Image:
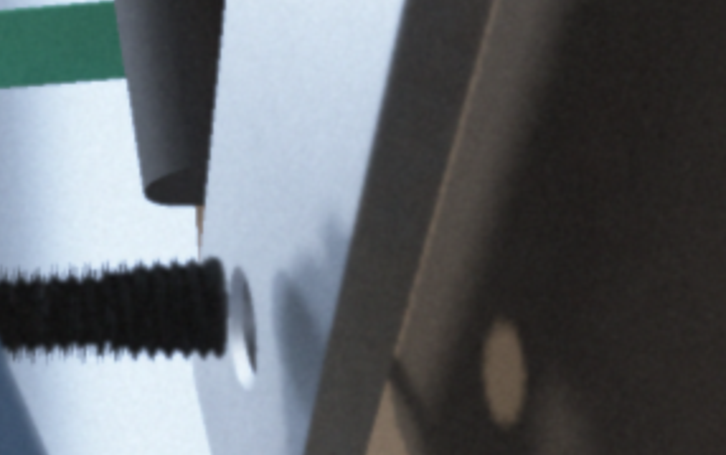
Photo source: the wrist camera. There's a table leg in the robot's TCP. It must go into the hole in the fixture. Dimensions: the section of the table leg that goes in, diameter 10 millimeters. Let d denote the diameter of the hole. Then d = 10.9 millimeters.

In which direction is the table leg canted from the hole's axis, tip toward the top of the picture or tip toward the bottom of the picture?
down
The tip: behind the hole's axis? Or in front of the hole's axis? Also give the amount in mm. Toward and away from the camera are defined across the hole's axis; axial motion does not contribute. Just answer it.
in front, 16 mm
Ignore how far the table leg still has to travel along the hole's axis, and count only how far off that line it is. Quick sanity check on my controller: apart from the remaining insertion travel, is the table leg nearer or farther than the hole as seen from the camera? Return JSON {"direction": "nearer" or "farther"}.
{"direction": "nearer"}
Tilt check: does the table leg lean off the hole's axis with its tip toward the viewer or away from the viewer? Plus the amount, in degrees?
toward, 3°
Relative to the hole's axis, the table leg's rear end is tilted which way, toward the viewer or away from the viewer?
away
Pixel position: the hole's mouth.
(242, 328)
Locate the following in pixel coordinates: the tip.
(221, 307)
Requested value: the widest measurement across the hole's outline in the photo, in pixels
103 px
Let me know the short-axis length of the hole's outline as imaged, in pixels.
21 px
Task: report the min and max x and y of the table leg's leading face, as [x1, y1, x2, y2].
[213, 256, 229, 358]
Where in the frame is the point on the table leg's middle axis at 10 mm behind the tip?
(113, 311)
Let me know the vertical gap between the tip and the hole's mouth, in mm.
5 mm
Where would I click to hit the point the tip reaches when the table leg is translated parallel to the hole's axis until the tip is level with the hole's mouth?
(276, 302)
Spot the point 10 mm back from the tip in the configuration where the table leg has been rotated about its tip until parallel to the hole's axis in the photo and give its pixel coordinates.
(114, 316)
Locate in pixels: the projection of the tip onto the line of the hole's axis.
(193, 331)
